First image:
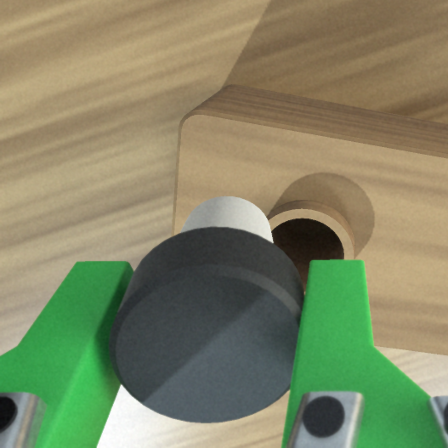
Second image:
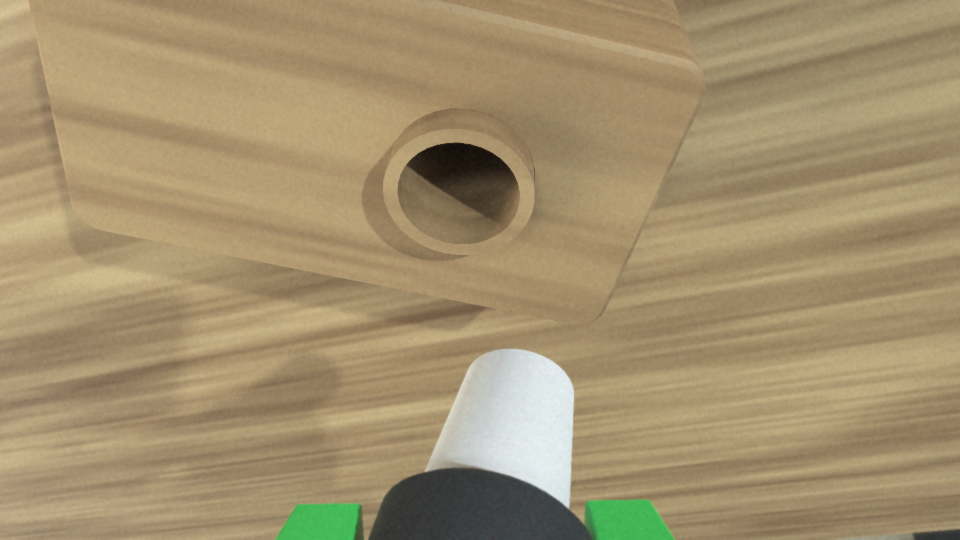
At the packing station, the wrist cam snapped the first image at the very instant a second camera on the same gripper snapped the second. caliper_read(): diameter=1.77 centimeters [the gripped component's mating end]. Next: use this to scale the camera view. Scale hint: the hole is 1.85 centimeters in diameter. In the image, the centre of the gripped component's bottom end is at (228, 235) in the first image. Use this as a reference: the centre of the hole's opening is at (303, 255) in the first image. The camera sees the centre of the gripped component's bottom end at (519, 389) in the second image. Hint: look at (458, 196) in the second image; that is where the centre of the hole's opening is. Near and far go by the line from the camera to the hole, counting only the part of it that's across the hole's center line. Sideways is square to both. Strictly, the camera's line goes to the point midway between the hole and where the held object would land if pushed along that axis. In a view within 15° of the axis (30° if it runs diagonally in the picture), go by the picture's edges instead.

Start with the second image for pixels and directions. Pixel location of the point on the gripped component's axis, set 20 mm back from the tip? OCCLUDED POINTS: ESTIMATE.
(490, 514)

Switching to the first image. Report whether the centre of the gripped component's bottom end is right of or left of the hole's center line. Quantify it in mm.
left, 16 mm

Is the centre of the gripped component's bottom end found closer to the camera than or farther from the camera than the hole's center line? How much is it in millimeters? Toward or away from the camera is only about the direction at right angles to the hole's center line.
closer, 10 mm

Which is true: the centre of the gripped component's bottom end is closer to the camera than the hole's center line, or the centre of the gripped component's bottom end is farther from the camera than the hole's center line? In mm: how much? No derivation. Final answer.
closer, 10 mm

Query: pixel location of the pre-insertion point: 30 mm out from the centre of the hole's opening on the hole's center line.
(287, 325)

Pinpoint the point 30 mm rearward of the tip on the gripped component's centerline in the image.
(215, 329)

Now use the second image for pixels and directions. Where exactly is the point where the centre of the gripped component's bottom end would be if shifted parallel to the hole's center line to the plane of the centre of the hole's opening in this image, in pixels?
(521, 276)

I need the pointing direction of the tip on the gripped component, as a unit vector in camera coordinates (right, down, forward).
[0.21, -0.59, 0.78]

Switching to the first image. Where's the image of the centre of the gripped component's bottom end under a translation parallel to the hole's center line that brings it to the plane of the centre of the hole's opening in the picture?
(251, 192)

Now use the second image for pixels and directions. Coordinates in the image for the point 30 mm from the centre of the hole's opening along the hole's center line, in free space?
(436, 341)

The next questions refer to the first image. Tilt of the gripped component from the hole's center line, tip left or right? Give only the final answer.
left

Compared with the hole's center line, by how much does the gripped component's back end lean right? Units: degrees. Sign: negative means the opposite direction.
9

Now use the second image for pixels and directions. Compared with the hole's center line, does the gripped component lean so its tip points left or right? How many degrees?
right, 9 degrees

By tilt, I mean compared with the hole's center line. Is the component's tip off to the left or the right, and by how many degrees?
The right, 9°
